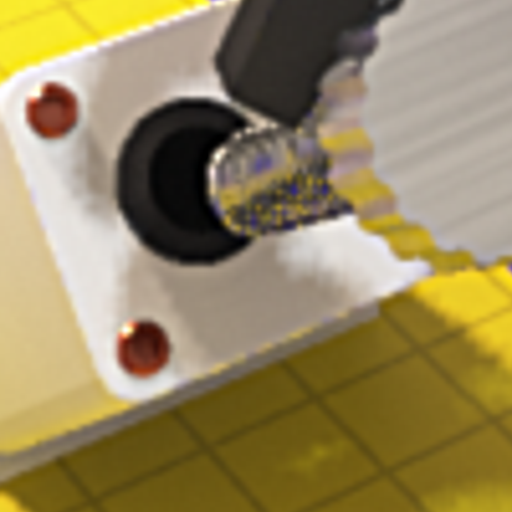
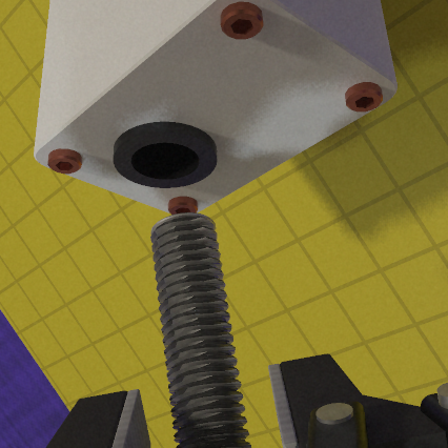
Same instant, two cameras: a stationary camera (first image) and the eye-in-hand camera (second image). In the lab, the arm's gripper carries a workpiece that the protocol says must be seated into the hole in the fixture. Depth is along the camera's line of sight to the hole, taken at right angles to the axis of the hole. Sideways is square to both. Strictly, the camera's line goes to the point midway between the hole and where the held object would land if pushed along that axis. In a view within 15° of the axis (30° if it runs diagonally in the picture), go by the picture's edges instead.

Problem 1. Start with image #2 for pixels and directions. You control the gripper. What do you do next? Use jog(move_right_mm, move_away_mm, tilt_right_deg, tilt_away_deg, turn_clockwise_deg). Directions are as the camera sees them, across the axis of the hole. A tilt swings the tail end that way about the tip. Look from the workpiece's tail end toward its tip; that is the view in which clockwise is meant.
jog(-3.1, -1.8, -6, 0, 0)
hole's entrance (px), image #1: [199, 178]
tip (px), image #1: [254, 184]
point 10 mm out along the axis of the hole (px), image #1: [229, 161]
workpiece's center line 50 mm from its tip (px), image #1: [484, 114]
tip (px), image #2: [182, 227]
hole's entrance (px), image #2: [165, 161]
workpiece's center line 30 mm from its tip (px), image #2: [205, 392]
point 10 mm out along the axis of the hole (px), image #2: [165, 208]
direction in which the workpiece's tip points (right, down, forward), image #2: [-0.16, -0.86, 0.49]
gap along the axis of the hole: 13 mm
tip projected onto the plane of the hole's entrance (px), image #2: [182, 166]
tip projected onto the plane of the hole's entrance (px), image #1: [215, 206]
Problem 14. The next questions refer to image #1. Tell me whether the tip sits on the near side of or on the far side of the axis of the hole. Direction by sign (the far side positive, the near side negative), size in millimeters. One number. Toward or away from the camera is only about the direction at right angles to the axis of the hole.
0
